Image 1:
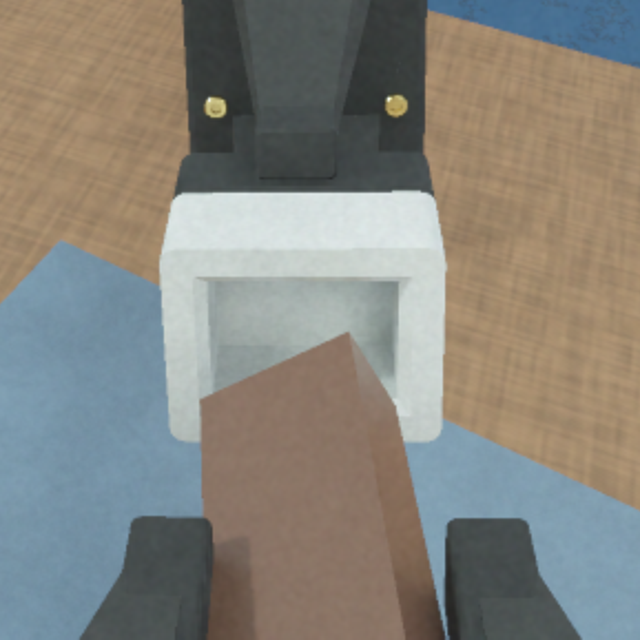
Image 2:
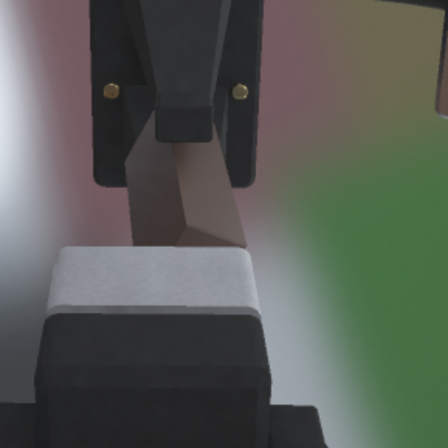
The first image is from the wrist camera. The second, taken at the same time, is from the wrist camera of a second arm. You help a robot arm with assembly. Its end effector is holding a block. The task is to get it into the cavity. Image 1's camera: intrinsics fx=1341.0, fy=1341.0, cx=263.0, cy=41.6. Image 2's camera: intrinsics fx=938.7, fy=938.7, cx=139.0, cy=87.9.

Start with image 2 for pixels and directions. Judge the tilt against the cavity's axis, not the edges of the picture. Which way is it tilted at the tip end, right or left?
right
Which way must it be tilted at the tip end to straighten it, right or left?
left
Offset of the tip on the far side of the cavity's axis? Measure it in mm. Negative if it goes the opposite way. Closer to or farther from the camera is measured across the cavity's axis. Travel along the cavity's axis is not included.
0.6
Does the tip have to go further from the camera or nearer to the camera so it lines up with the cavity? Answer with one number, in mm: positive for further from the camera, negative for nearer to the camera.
-0.6
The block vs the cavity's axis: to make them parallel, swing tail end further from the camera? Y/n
Yes
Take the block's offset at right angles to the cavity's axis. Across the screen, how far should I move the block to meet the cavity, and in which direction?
6.9 mm to the left
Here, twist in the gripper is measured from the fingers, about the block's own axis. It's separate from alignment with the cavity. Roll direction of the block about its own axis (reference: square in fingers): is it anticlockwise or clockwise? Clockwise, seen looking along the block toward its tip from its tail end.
Anticlockwise
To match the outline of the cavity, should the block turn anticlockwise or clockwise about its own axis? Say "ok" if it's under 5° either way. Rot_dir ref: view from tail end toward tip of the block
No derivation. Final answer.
Clockwise
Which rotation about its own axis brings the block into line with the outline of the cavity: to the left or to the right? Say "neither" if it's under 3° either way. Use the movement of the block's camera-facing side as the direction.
Left
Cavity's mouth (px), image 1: [303, 348]
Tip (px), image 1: [298, 400]
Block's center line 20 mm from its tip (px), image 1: [314, 535]
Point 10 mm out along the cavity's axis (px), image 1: [302, 395]
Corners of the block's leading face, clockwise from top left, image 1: [199, 397], [348, 329], [395, 403], [250, 467]
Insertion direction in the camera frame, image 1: [0.04, -0.37, 0.93]
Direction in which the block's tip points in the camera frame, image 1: [-0.06, -0.44, 0.90]
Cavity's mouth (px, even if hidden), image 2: [152, 345]
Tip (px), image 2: [192, 275]
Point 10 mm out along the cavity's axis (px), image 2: [153, 308]
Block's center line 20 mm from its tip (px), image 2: [180, 210]
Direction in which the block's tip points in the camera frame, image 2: [0.06, 0.46, -0.89]
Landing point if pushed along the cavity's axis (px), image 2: [197, 347]
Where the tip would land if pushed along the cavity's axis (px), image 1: [300, 302]
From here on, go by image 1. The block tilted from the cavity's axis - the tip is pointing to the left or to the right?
Left
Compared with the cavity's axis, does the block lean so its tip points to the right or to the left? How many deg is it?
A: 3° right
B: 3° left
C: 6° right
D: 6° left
D
